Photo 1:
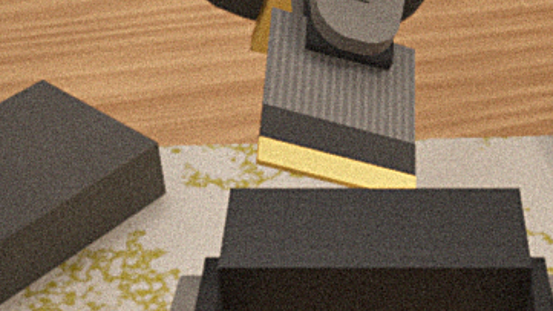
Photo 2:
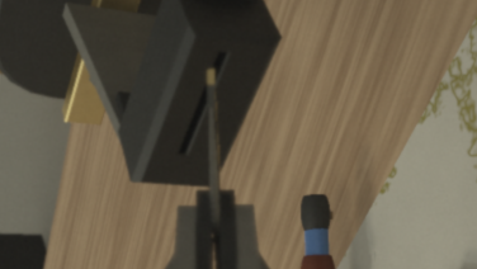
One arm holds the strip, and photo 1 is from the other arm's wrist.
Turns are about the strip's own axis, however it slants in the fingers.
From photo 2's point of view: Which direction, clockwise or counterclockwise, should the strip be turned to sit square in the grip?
clockwise

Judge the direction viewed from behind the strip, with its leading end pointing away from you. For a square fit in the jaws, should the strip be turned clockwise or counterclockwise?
clockwise

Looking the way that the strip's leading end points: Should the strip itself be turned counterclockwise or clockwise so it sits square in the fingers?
clockwise
